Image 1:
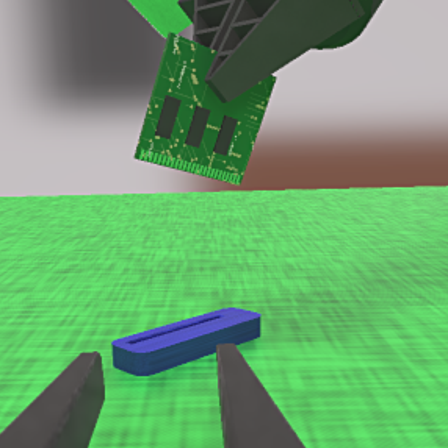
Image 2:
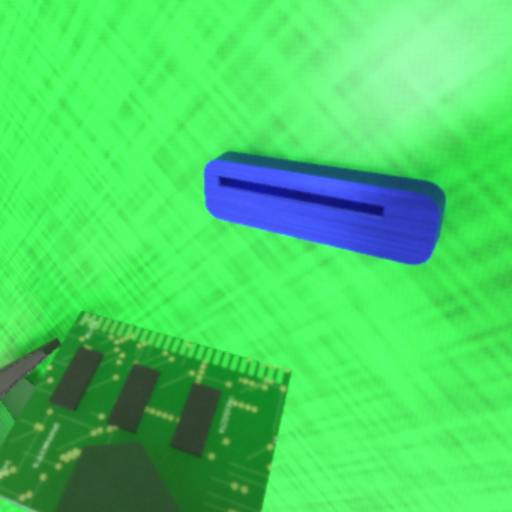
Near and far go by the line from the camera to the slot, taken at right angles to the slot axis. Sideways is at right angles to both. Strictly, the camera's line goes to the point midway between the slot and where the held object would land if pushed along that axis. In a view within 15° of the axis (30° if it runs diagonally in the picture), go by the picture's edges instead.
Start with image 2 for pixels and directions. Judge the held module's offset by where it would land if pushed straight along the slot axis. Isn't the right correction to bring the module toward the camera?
Yes

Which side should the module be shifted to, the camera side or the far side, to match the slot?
The camera side, 8.2 mm.

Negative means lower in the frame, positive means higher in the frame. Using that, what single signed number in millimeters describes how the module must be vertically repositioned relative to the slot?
+6.5 mm

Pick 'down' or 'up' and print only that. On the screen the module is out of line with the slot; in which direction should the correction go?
up

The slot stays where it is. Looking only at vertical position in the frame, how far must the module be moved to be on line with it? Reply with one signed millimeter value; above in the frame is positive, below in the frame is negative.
+6.5 mm

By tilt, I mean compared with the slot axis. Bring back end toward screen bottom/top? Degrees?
Toward screen top, 19°

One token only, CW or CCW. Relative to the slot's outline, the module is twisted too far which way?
CW

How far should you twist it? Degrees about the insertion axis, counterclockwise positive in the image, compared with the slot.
+8

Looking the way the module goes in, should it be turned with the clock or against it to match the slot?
Against it
